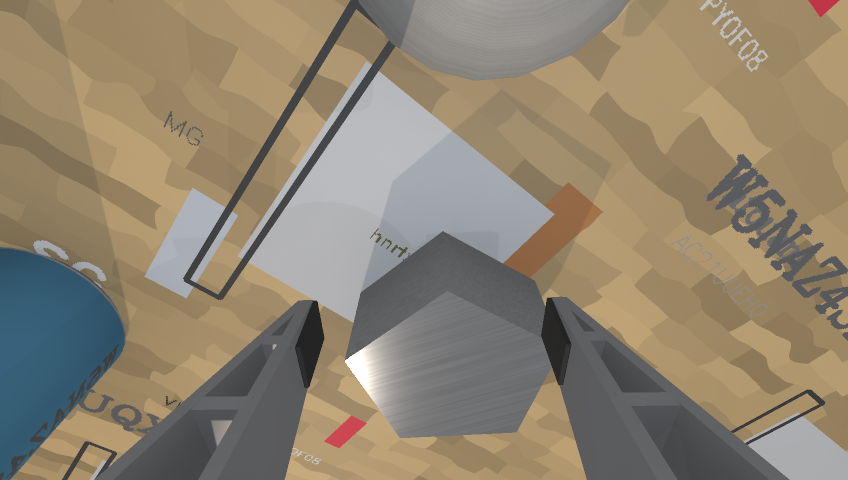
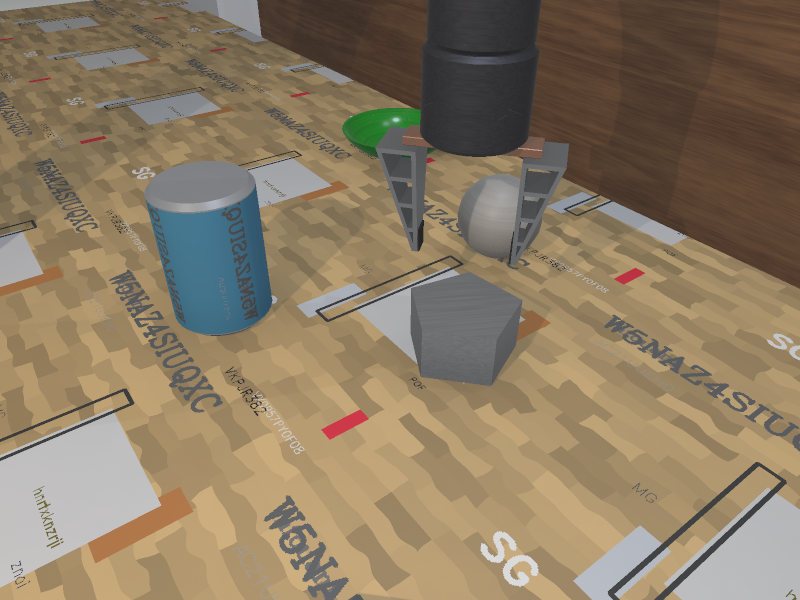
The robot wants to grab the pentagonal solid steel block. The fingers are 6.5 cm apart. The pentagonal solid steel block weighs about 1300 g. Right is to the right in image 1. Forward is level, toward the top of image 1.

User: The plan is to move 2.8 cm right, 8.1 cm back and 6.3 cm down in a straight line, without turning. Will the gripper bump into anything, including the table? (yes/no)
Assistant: yes
